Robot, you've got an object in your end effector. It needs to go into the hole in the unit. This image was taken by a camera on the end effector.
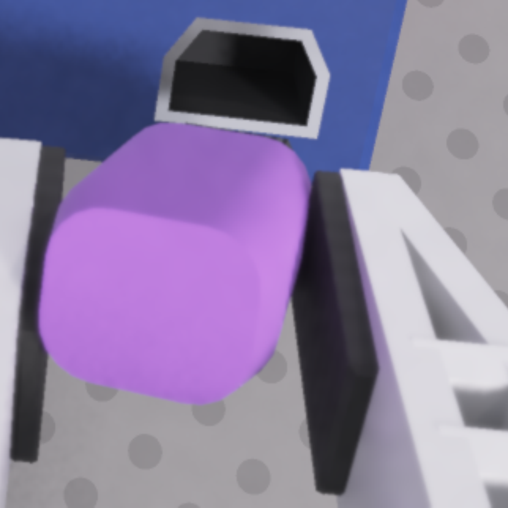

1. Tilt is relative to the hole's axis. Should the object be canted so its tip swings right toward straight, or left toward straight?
Left
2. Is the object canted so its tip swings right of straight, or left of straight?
Right
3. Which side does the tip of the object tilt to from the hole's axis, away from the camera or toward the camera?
Away
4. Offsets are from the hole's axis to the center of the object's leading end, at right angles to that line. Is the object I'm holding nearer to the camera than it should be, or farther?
It's farther than it should be.
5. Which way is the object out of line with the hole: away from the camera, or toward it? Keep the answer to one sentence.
It is out of line away from the camera.
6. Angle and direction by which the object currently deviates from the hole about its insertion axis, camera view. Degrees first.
2° counterclockwise
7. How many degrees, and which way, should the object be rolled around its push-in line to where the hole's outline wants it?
2° clockwise.
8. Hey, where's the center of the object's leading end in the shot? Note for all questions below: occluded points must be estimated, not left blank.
(230, 175)
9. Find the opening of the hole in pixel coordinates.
(244, 77)
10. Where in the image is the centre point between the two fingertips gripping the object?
(180, 217)
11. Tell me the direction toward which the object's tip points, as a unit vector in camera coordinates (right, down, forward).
[0.29, -0.10, 0.95]
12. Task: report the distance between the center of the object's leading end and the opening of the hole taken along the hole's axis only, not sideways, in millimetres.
12 mm
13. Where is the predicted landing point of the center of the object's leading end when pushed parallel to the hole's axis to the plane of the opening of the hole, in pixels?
(222, 115)
